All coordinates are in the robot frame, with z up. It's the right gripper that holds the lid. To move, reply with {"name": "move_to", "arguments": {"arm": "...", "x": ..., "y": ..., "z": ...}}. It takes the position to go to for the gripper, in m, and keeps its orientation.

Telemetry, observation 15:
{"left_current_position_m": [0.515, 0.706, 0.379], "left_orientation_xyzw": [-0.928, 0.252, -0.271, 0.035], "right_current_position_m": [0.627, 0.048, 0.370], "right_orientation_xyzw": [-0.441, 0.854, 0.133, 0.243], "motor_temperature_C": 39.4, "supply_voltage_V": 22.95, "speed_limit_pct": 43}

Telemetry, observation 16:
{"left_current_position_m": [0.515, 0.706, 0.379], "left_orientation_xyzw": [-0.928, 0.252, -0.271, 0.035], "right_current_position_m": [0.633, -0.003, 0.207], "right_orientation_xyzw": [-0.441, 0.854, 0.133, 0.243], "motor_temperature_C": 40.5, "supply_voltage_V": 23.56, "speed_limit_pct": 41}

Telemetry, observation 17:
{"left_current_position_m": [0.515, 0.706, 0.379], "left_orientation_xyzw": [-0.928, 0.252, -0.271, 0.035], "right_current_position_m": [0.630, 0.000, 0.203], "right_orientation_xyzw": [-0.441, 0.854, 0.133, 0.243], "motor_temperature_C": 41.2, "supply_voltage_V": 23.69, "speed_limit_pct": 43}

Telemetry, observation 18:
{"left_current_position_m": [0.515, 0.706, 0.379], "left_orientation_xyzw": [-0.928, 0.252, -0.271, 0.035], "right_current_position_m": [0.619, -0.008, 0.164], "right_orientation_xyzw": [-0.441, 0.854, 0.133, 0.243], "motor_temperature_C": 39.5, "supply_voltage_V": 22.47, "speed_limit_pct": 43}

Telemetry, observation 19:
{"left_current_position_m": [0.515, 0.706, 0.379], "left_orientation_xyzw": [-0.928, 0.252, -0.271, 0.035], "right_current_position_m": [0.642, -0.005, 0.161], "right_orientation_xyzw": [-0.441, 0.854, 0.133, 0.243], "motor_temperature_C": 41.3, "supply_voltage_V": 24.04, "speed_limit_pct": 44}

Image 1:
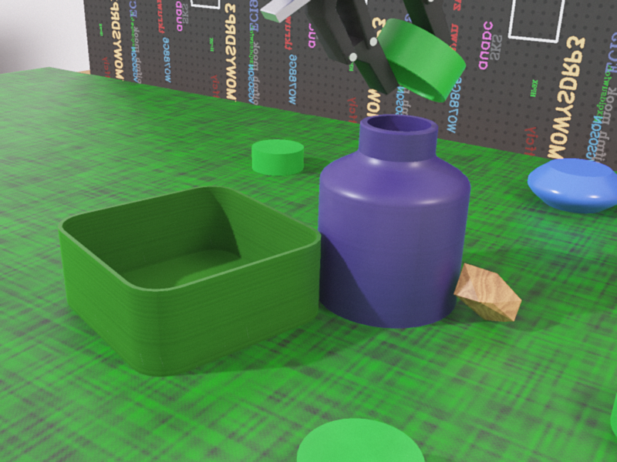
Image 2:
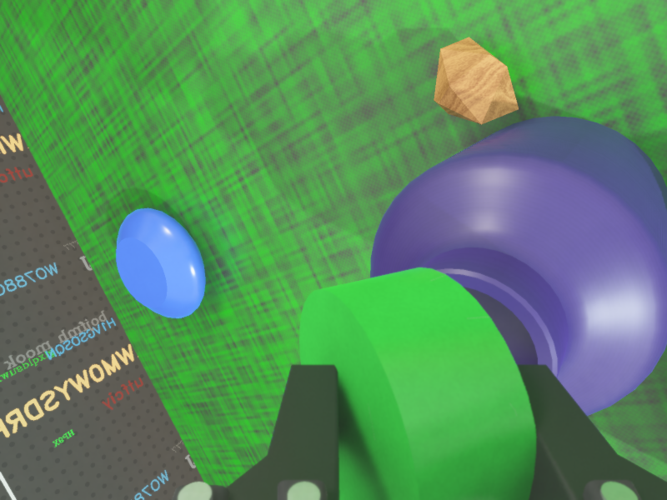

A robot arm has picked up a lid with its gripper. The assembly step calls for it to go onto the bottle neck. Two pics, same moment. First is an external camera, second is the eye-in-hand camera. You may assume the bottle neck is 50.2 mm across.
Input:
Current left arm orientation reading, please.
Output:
[-0.928, 0.252, -0.271, 0.035]

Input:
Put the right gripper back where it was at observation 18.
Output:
{"name": "move_to", "arguments": {"arm": "right", "x": 0.619, "y": -0.008, "z": 0.164}}
